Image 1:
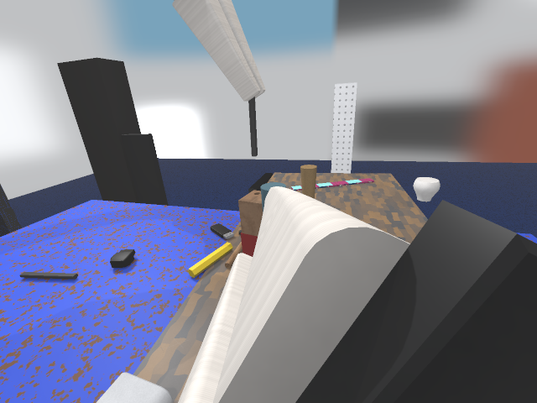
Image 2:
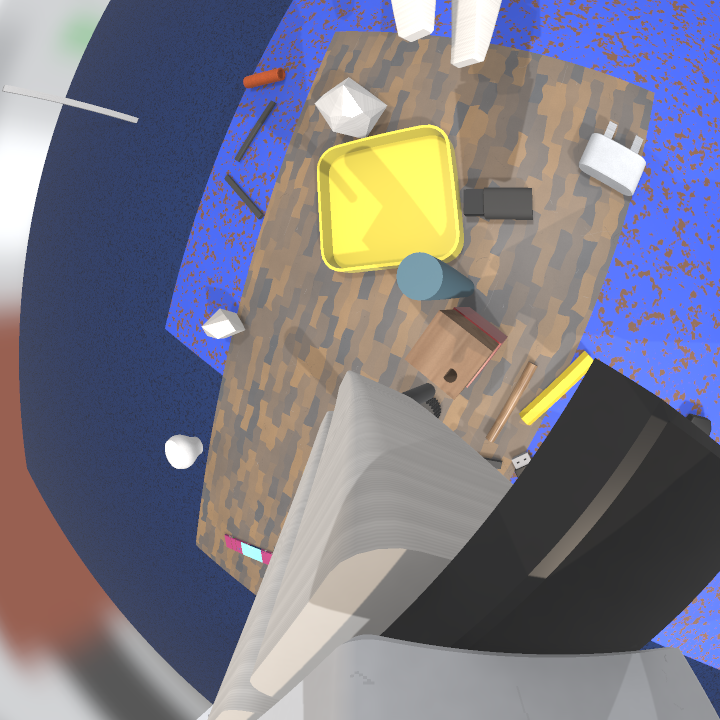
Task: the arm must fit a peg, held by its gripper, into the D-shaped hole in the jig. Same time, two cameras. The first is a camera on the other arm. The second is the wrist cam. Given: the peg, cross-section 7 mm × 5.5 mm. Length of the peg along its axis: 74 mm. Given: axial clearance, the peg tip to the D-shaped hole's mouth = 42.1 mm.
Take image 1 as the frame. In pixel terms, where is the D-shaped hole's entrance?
[257, 193]
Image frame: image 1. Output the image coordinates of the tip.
[254, 155]
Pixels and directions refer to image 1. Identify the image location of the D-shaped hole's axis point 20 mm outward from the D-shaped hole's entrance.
[256, 176]
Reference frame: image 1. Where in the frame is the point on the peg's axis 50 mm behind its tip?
[252, 104]
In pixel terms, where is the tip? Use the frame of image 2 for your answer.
[427, 391]
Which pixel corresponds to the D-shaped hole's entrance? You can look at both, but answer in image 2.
[449, 375]
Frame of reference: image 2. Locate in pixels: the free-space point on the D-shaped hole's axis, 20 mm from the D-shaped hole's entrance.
[440, 382]
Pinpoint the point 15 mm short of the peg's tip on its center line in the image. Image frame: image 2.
[416, 396]
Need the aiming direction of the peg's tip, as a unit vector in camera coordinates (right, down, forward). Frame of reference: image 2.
[0.45, -0.06, 0.89]
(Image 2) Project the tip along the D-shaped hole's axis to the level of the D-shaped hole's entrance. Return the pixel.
[449, 374]
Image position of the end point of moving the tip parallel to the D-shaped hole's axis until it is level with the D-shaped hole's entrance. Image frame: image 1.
[257, 193]
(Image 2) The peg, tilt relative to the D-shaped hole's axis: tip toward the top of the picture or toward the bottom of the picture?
Down
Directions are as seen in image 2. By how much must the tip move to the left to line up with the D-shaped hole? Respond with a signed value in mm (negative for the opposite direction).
-0.4
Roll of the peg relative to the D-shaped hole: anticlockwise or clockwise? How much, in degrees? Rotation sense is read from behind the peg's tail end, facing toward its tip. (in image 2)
Anticlockwise, 9°
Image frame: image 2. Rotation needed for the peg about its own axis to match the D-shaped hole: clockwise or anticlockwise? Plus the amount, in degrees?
Clockwise, 9°
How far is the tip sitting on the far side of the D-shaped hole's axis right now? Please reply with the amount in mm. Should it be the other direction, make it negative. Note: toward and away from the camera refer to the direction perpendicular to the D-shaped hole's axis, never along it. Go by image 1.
-0.5
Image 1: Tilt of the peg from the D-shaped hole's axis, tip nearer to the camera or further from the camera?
Further
